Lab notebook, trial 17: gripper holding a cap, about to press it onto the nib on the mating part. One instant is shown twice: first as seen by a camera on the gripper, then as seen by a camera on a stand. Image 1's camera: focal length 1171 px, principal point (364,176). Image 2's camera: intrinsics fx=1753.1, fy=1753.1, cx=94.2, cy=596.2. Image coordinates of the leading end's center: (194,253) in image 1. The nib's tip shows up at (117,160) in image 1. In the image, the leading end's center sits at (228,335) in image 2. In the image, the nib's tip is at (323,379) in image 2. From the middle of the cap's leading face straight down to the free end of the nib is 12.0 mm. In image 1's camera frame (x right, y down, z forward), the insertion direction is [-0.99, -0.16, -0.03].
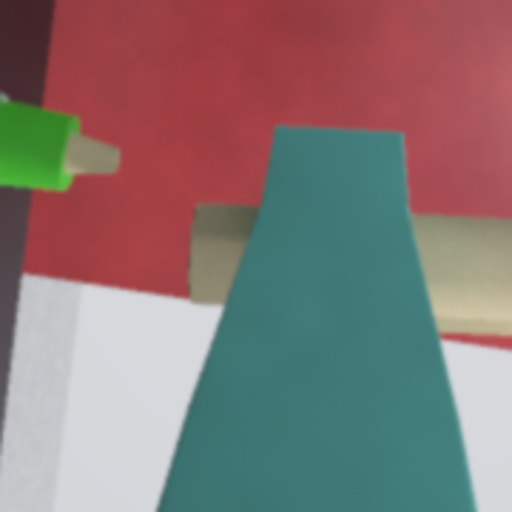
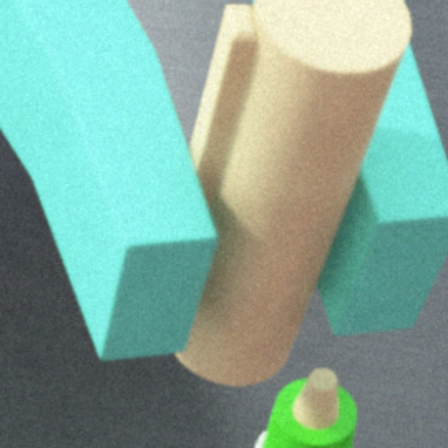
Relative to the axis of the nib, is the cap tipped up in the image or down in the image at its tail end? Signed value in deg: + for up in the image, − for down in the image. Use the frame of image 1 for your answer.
6

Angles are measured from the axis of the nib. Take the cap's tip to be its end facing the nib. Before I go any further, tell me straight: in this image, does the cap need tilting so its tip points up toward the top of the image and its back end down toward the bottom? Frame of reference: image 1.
Yes

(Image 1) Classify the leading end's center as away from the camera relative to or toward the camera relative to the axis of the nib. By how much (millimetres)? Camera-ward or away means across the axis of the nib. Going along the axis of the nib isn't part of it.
Away, 7.4 mm

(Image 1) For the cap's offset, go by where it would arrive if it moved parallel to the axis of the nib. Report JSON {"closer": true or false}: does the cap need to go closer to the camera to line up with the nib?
{"closer": true}
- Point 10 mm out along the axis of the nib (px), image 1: (188,172)
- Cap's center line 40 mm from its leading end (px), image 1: (468,267)
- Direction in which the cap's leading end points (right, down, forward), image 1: [-1.00, -0.05, -0.02]
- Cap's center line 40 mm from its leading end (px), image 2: (311,83)
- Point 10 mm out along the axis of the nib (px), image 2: (335,327)
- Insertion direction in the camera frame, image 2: [-0.03, 0.51, 0.86]
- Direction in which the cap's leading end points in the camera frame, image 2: [-0.14, 0.49, 0.86]
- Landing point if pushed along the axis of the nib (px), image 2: (219,398)
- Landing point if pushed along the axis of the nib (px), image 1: (112,240)

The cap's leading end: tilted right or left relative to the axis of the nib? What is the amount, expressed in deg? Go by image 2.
Left, 6 degrees

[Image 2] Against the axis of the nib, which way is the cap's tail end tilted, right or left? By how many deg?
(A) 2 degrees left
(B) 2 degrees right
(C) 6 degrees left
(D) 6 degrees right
D
